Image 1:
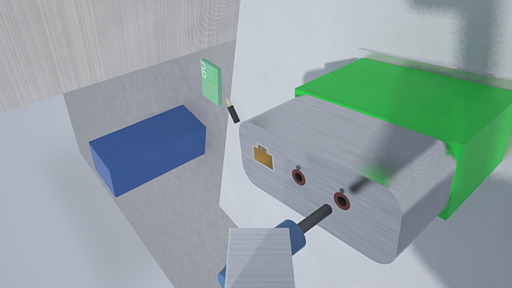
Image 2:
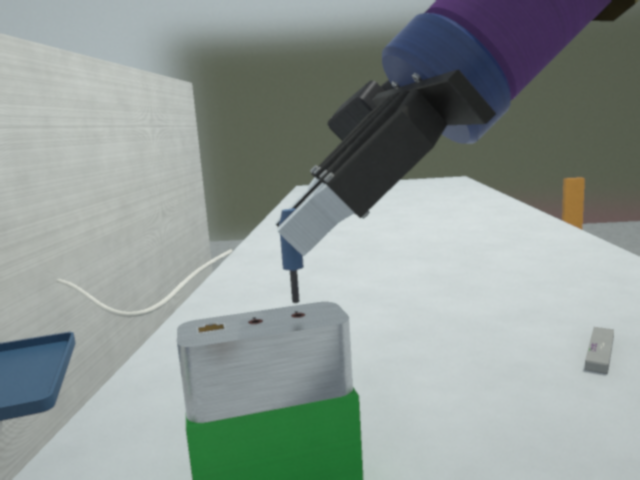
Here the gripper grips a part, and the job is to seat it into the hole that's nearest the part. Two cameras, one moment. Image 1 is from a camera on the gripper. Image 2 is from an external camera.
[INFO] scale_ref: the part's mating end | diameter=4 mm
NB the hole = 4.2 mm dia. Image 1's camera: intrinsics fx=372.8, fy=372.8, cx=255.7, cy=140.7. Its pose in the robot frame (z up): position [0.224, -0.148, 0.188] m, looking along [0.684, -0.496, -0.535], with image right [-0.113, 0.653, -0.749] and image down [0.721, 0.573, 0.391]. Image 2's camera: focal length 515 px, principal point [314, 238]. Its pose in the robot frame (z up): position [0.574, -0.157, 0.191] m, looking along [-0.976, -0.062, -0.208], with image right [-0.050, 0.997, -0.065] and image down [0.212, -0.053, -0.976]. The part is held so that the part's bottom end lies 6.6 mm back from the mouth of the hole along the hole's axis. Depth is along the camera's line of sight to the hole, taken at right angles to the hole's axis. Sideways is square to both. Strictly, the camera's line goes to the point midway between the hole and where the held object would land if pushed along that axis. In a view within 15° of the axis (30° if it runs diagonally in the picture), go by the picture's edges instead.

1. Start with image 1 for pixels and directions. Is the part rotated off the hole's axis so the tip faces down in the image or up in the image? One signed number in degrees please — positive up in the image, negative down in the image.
-1
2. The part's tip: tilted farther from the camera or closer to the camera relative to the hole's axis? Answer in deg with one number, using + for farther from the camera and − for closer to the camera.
1
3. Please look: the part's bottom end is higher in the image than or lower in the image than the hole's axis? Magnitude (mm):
0.8 mm higher
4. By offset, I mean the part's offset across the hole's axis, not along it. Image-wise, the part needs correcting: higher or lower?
Lower
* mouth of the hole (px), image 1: [341, 201]
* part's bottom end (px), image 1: [329, 207]
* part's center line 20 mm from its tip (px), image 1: [289, 236]
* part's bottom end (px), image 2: [295, 302]
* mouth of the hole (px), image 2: [298, 315]
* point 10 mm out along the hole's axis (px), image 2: [296, 296]
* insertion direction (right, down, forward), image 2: [0.06, 0.98, 0.21]
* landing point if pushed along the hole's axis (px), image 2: [296, 315]
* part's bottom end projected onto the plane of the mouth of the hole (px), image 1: [340, 199]
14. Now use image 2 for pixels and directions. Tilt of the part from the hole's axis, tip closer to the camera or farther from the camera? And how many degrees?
1° closer
